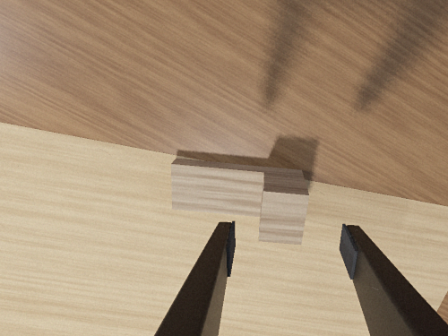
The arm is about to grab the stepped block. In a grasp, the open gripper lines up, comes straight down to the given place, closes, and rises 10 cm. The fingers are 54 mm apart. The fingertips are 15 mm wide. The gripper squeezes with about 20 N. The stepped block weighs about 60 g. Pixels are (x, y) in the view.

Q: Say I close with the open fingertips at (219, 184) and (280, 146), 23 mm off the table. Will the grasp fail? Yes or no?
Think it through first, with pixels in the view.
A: Way in: clear.
Between the pads: nothing. They close 5 mm to the side of it.
Answer: Yes
